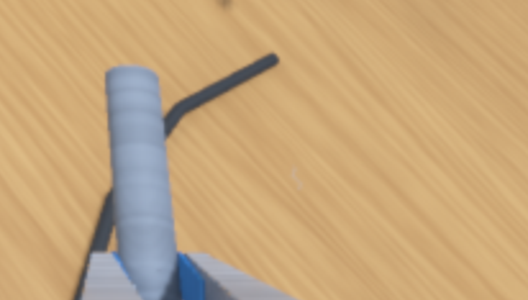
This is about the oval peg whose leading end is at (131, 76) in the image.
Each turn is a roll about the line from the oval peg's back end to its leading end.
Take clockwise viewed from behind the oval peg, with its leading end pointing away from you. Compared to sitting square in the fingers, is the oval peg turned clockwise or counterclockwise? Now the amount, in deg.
clockwise, 17 degrees

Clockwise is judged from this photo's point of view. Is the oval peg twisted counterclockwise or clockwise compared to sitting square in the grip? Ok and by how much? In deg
clockwise, 17 degrees
